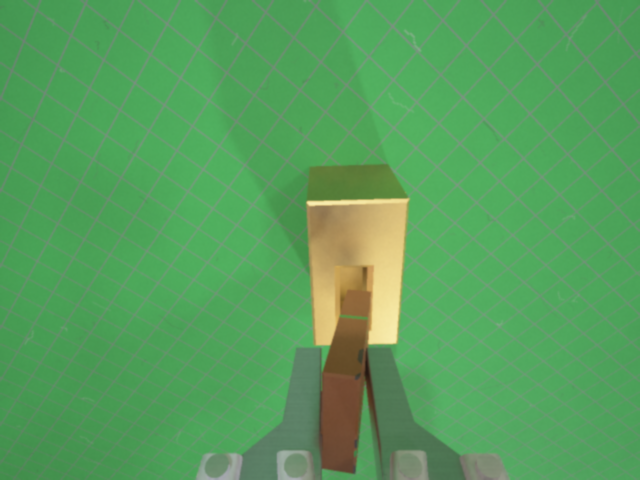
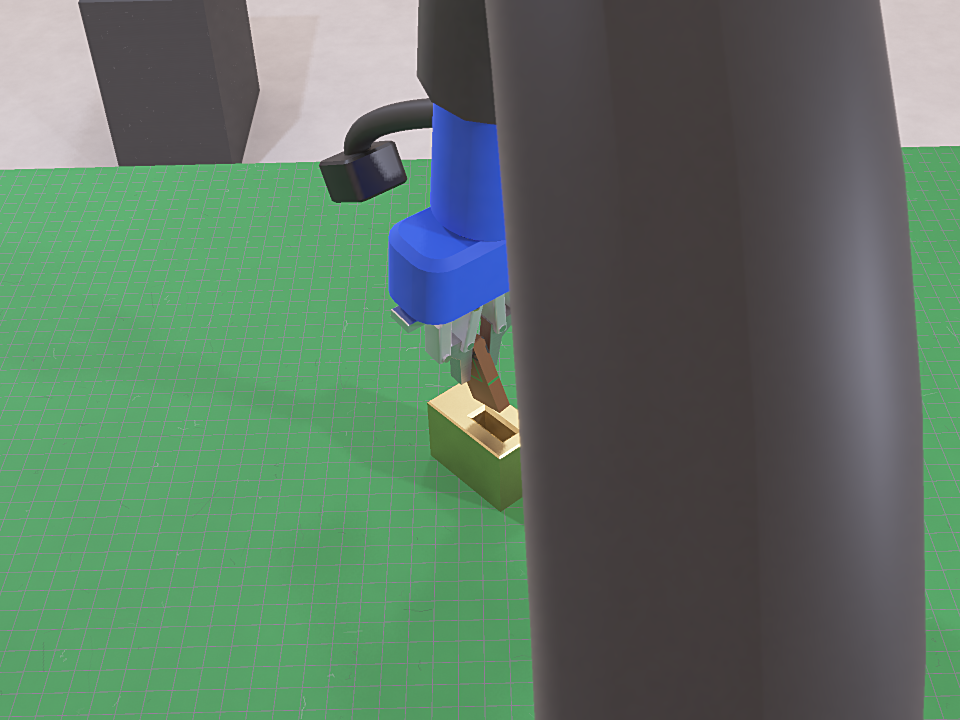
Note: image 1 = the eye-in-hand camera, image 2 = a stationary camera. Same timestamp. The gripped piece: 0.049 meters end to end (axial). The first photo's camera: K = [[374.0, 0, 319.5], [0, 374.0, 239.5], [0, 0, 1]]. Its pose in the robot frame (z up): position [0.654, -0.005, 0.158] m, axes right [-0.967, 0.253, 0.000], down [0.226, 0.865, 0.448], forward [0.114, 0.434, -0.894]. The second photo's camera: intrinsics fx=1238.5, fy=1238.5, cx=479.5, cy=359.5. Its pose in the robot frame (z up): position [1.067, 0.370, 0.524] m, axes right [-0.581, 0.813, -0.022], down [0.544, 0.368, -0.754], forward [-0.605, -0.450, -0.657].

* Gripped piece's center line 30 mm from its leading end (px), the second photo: [475, 360]
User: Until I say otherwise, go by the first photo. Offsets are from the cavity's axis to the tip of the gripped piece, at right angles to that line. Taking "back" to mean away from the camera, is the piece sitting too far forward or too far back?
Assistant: too far forward
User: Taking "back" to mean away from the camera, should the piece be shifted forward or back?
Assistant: back
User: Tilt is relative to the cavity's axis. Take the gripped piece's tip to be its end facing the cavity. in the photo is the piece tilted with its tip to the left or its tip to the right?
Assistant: right
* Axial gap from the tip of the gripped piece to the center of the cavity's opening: 15.1 mm
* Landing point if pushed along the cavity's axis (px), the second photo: [492, 421]
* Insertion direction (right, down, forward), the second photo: [0.02, 0.75, 0.66]
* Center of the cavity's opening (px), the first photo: [353, 300]
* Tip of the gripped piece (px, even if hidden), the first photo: [357, 323]
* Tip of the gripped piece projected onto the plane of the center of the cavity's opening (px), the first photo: [354, 297]
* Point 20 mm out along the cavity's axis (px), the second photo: [493, 396]
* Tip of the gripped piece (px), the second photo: [491, 402]
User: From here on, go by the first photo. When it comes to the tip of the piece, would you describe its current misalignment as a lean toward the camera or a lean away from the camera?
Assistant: Away
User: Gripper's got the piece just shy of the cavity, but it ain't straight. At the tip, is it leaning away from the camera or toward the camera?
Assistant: Away
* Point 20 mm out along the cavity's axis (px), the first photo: [358, 336]
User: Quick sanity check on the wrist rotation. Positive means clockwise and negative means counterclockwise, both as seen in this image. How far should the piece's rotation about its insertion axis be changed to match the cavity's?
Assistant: -2°
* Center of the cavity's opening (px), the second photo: [493, 423]
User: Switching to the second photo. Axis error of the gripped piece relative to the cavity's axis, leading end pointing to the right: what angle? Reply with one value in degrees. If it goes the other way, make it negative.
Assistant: 16
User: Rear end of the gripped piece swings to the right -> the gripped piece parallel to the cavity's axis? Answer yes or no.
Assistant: Yes
